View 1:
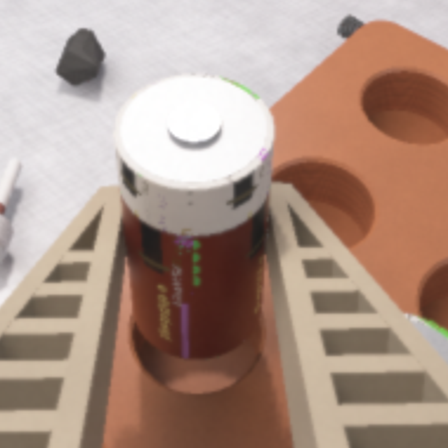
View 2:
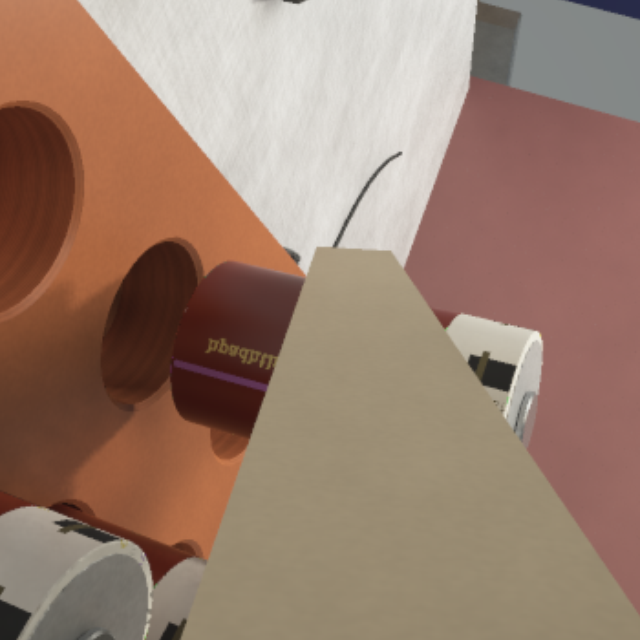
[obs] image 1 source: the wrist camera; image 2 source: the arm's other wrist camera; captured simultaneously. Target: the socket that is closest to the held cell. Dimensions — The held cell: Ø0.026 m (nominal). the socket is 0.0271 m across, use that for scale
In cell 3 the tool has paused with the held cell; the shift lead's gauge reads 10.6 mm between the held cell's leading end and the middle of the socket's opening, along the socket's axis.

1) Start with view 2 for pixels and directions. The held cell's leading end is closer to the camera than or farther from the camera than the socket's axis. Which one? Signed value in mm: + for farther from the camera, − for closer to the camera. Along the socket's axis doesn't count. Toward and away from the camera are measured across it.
0.1
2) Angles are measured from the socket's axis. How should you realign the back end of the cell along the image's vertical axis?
Tilt it down
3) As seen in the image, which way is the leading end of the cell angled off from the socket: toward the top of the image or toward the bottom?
bottom
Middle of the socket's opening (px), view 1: (197,329)
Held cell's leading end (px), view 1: (197,301)
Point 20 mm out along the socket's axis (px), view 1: (197,275)
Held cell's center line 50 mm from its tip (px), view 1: (194,126)
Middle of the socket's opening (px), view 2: (156,324)
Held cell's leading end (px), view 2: (213,340)
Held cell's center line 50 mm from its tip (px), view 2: (520,421)
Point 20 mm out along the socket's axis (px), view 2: (264,356)
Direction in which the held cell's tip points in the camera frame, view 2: [-0.92, -0.18, 0.34]
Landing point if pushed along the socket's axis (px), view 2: (157,323)
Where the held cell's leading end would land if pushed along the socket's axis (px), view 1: (197,328)
